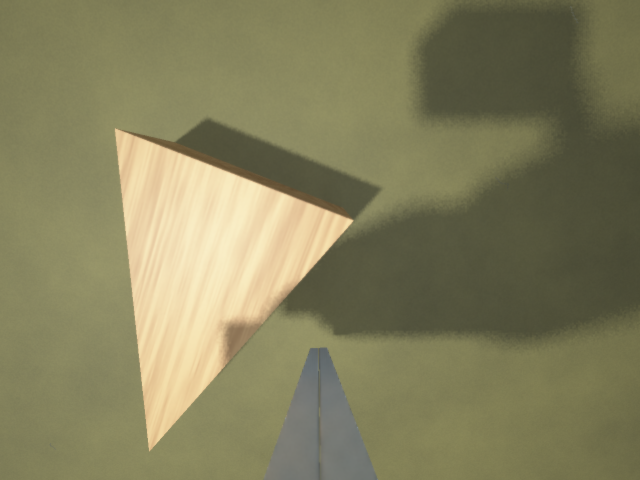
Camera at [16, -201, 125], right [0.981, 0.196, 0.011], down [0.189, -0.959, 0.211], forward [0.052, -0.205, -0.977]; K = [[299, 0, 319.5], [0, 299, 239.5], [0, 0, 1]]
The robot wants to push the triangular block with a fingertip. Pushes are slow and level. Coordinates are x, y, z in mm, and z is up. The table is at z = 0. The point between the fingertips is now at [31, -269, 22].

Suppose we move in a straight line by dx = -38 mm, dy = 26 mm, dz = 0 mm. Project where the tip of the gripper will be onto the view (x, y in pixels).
[231, 278]

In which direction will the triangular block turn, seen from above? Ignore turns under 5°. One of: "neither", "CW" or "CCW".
neither

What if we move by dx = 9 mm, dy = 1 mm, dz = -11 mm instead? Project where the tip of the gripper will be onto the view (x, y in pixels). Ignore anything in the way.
[339, 345]

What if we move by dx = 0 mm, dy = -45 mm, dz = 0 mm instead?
[298, 453]
